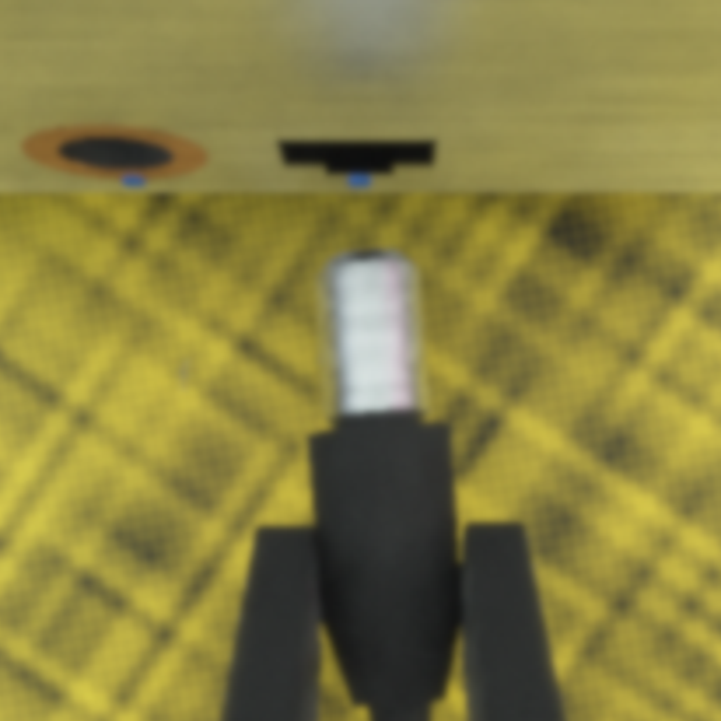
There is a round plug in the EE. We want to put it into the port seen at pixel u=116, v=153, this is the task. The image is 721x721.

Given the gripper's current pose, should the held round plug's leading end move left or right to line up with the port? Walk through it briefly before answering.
Leading end at (365, 258), port at (116, 153)
Gap along the axis ≈ 7.9 mm
Pushed straight in, it lands at (366, 160)
Its miss has a component of 250.1 px right
Scale that way ≈ 12.56 px/mm
Offset = 250.1 / 12.56 = 19.9 mm
Answer: Left
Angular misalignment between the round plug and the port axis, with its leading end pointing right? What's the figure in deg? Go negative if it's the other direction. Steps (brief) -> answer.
Leading end at (365, 258)
30 mm back along its center line: (393, 628)
If it were straight, that would be at (363, 629)
The difference has a component of 28.8 px right
At about 12.23 px/mm, that's 28.8 / 12.23 = 2.4 mm
Its rear end leans asin(2.4 / 30) = 5° that way, so its leading end points left
Answer: -5
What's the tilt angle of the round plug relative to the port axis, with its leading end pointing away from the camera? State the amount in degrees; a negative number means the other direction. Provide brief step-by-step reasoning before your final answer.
If it were straight, the round plug would be seen about 78° from end-on
It's seen about 76° from end-on
Its rear end leans 78 - 76 = 2° towards the camera, so its leading end points away from the camera
Answer: 2
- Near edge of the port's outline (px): (110, 135)
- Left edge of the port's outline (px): (57, 151)
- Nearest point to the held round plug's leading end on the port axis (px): (116, 253)
